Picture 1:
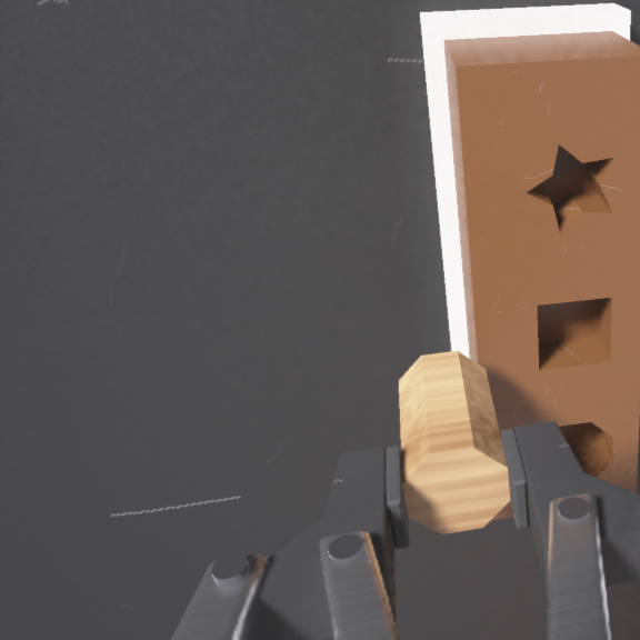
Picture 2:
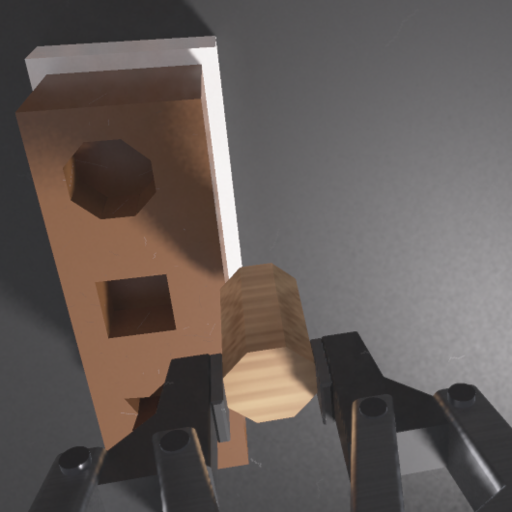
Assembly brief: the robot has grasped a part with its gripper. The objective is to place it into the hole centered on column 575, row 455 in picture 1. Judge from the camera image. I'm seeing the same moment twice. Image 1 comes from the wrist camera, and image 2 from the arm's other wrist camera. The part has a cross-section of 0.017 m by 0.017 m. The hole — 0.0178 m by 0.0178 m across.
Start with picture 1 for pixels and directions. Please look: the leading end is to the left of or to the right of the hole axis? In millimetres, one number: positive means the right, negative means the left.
-23.6

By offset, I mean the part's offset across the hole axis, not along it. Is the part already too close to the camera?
Yes

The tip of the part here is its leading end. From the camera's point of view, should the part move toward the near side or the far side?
Toward the far side.
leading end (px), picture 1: [444, 389]
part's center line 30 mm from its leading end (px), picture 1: [457, 490]
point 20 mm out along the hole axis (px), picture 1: [596, 515]
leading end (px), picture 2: [259, 297]
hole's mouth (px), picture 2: [110, 180]
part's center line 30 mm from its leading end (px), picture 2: [271, 383]
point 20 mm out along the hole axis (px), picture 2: [97, 222]
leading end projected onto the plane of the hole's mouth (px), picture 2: [257, 277]
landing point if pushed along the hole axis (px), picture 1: [441, 367]

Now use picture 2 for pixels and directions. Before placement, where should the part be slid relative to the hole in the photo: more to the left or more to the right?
It should be slid more to the left.

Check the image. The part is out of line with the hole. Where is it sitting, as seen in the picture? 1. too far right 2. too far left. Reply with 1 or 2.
1
